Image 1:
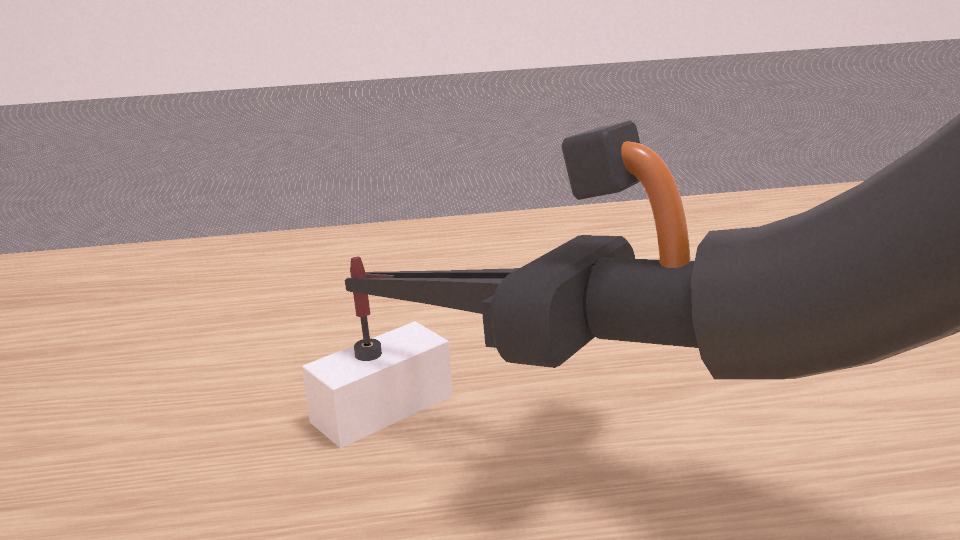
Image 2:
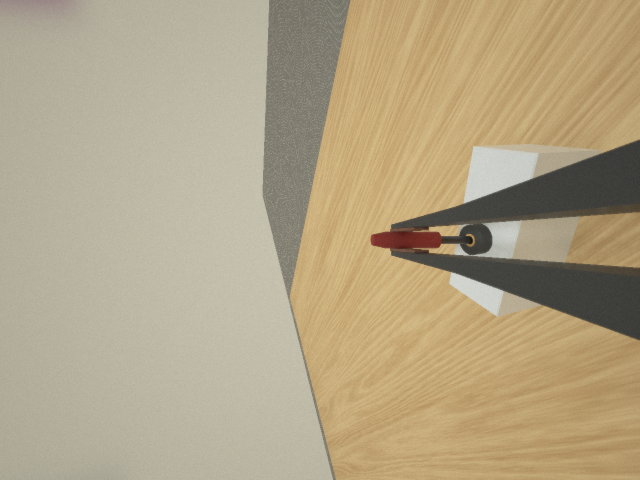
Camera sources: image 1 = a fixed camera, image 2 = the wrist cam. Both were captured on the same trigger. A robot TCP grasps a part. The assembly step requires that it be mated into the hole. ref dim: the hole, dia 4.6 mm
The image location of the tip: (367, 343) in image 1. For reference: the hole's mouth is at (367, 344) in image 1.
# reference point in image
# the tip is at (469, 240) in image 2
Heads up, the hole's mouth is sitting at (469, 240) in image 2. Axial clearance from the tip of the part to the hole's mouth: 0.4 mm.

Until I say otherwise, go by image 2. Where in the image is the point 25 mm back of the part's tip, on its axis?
(424, 240)
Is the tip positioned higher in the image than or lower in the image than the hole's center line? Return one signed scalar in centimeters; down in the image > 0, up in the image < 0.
-0.02
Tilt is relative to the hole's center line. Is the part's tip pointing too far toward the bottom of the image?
Yes
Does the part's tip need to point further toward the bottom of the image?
No
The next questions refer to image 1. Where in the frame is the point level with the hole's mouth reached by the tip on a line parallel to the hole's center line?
(367, 344)
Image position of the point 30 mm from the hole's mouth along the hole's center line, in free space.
(362, 298)
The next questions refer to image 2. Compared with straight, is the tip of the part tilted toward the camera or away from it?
The tip is tilted 7° toward the camera.
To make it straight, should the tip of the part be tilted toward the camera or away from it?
The tip should be tilted 7° away from the camera.
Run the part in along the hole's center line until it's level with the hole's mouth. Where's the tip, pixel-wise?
(469, 239)
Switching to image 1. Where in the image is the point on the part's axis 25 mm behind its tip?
(361, 303)
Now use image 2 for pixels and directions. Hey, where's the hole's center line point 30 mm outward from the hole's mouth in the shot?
(420, 247)
